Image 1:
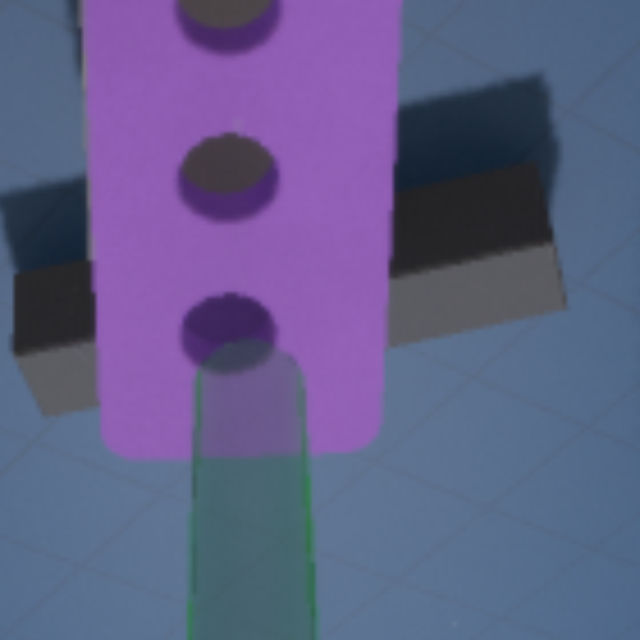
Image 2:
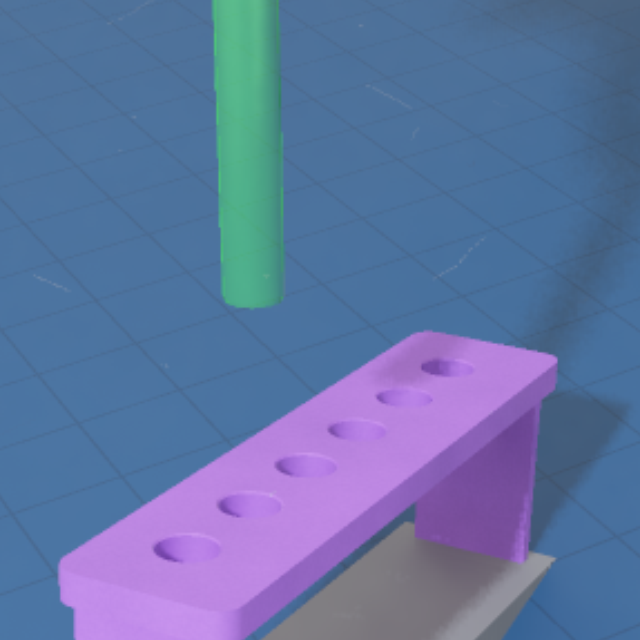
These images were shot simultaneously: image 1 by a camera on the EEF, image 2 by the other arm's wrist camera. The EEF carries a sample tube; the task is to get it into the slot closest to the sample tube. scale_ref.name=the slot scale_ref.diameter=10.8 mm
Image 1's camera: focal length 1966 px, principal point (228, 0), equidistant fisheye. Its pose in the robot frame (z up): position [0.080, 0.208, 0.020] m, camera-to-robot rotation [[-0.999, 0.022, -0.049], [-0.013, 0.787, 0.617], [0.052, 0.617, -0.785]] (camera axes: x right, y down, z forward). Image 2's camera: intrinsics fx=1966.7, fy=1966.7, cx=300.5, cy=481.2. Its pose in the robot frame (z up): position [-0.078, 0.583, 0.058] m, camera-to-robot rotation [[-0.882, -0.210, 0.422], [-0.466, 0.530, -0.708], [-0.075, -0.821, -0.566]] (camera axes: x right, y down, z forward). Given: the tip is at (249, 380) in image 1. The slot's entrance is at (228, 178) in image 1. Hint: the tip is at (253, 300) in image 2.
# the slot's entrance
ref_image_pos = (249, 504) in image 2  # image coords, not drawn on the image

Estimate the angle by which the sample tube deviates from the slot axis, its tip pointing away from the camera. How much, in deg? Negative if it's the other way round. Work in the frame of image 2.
-2

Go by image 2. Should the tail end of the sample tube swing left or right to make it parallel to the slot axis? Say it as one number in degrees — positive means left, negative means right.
-3

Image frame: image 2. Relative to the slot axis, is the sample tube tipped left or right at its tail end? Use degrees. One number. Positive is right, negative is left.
-3

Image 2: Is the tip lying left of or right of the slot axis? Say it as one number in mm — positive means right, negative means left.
-0.2

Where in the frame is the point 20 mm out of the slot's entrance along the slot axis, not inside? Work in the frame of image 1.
(239, 280)

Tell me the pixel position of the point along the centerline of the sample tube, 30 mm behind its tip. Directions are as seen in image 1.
(252, 601)

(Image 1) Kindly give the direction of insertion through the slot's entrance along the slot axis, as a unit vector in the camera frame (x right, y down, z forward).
[-0.05, -0.42, 0.90]

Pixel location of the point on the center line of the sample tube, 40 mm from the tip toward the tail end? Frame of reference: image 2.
(247, 51)

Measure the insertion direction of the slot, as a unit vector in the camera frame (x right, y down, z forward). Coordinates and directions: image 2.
[-0.03, 0.92, 0.39]

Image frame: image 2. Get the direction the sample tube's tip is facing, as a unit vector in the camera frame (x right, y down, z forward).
[0.02, 0.93, 0.37]

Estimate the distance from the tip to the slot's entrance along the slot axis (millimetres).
36.3 mm

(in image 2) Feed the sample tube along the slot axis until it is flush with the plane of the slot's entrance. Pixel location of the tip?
(248, 504)

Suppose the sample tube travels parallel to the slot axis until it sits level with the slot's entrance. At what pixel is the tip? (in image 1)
(228, 181)
